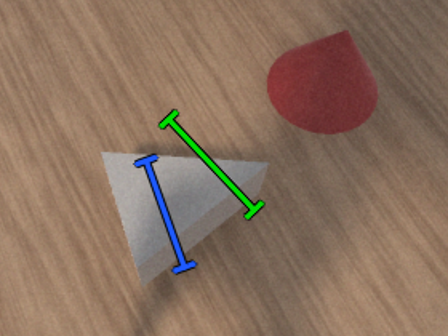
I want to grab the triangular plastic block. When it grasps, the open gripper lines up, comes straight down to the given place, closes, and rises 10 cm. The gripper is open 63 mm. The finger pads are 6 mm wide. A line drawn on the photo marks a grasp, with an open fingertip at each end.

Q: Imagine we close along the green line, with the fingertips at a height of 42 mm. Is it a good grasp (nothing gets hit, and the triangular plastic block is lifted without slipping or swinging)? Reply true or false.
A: false
